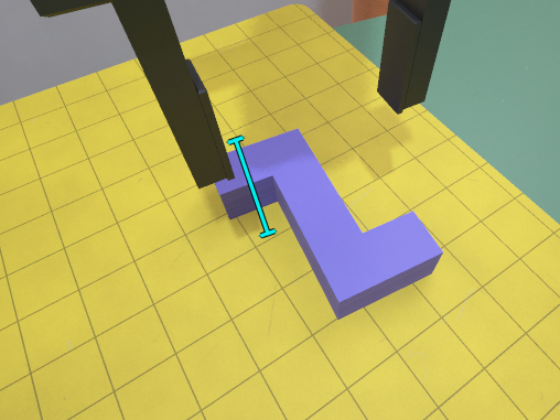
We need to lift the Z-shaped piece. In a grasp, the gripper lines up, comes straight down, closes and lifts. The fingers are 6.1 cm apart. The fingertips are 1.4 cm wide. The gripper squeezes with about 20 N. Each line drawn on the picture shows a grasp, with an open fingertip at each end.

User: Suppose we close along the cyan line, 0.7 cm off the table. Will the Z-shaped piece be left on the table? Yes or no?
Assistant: No
